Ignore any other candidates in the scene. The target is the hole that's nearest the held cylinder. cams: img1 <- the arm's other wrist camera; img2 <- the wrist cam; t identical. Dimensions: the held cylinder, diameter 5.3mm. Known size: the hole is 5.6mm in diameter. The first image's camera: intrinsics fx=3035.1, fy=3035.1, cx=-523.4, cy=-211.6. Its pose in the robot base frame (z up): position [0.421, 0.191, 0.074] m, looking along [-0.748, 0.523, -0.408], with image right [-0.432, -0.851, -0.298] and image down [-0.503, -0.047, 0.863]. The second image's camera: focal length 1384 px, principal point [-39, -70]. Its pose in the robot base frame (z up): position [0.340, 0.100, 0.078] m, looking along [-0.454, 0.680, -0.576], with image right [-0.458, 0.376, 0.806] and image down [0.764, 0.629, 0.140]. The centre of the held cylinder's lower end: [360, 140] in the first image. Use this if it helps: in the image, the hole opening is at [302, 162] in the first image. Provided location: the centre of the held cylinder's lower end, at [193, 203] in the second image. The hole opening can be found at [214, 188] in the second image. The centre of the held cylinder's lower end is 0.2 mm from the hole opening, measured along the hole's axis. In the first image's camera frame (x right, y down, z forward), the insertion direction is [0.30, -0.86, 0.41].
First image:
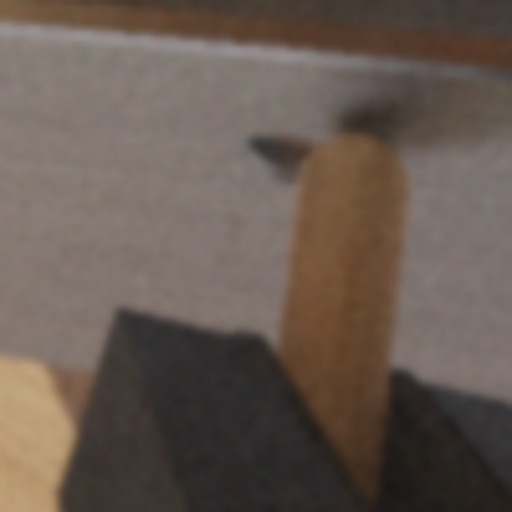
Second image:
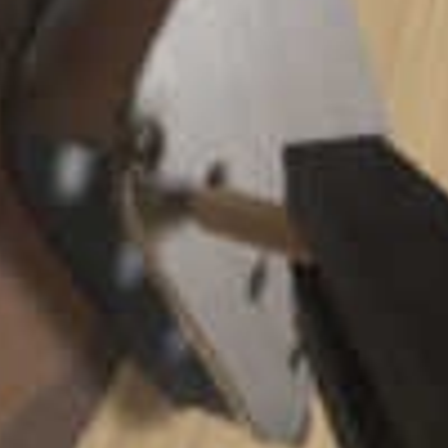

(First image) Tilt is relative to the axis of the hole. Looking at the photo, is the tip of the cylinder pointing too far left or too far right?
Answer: It's pointing too far left.
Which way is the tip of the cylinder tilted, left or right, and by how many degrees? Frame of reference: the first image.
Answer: Left, 4 degrees
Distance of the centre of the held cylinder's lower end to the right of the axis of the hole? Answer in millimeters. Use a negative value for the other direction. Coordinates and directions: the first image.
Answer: +2.5
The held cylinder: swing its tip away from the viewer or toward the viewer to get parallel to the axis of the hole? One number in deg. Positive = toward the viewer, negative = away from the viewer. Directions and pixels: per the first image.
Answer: +4
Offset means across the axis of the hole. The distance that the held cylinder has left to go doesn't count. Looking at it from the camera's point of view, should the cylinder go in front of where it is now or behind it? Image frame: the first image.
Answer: behind
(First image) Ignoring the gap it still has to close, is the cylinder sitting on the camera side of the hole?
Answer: Yes
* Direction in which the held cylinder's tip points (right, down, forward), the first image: [0.25, -0.84, 0.48]
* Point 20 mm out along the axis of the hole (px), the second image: [389, 235]
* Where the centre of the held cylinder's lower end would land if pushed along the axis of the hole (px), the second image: [192, 203]
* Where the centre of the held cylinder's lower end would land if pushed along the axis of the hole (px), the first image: [360, 136]
